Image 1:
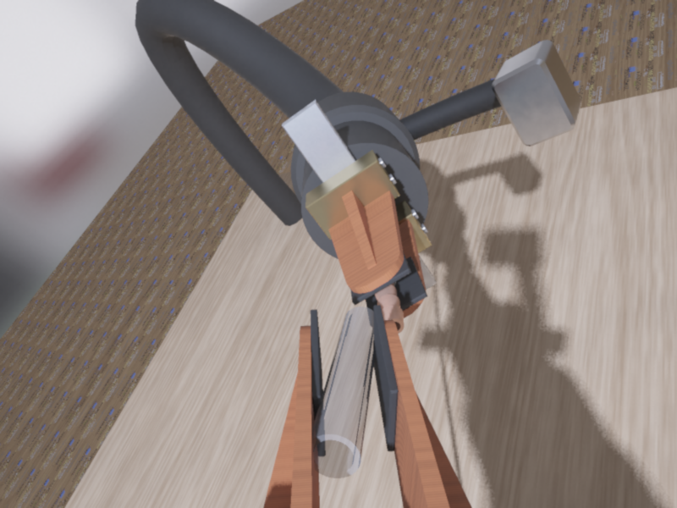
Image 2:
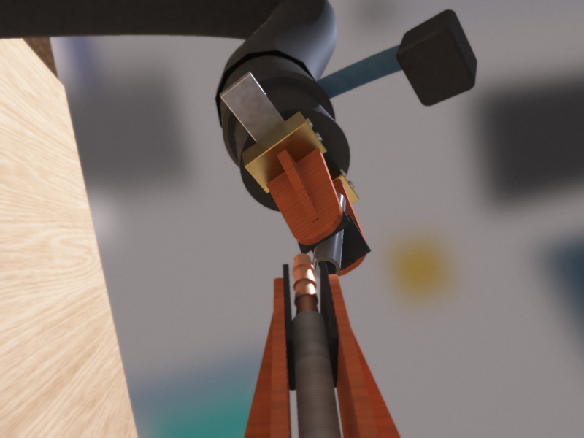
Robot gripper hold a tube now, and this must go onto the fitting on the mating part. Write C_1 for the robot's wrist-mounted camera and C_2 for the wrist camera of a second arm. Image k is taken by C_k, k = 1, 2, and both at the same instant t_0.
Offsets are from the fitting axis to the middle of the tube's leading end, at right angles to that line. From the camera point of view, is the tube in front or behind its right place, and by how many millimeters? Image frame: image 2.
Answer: Behind, 6.6 mm
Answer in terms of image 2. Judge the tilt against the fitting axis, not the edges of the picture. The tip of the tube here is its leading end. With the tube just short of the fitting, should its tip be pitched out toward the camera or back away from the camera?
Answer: Back away from the camera
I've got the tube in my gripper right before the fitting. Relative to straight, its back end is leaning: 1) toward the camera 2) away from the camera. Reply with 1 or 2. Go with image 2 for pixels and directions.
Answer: 2
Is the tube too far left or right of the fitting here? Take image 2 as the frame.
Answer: right
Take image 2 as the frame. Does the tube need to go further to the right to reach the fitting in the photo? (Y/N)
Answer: N
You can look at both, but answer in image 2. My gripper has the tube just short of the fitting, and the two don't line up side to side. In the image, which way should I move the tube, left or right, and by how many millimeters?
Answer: Left, 6.8 mm
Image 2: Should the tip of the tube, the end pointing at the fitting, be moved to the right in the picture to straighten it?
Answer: Yes
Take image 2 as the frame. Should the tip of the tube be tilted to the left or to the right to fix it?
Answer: The tip should be tilted to the right.
